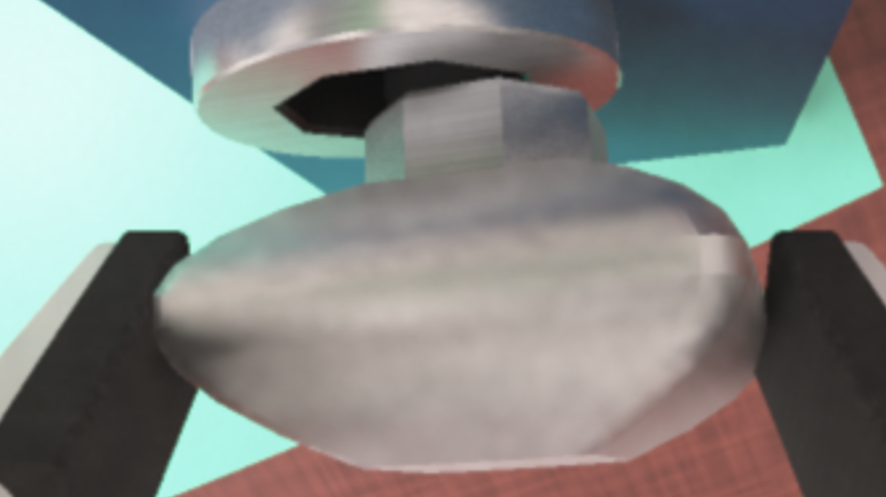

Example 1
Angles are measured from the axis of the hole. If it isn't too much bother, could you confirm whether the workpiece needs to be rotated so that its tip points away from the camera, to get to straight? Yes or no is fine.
No
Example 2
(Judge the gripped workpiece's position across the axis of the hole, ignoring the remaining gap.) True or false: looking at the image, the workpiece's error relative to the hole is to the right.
True
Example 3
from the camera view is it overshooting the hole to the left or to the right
to the right
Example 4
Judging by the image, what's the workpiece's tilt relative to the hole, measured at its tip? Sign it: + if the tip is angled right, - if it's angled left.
2°
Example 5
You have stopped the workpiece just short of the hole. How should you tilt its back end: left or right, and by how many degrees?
Right, 2°
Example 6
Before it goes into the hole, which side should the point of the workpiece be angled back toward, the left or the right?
It should be angled back toward the left.
